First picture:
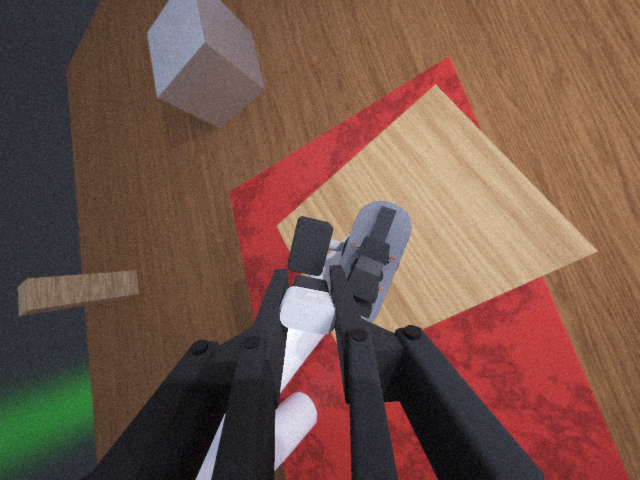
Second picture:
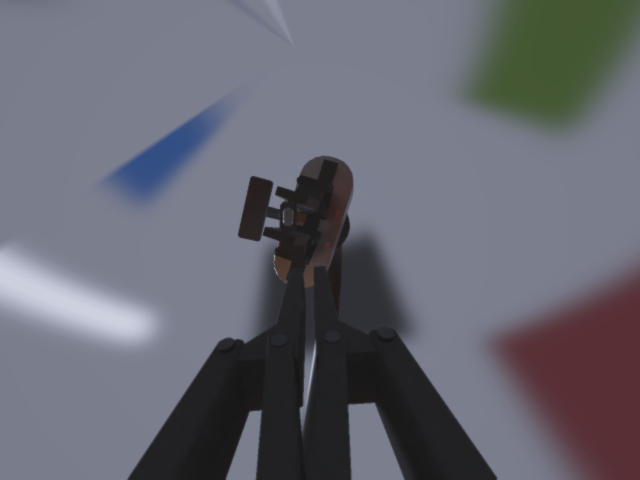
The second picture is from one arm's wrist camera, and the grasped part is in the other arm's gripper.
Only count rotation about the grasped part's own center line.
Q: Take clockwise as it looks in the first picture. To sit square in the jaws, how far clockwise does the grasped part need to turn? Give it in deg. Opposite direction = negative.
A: -15.4
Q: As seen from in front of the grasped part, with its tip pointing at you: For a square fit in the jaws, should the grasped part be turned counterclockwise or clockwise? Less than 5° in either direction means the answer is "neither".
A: Clockwise
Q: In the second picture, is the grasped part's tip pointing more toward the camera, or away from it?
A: Toward
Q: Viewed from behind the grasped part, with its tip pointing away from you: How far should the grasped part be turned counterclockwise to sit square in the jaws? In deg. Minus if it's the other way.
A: 15.4
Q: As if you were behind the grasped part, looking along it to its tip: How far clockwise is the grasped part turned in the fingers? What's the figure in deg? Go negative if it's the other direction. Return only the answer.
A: 15.4
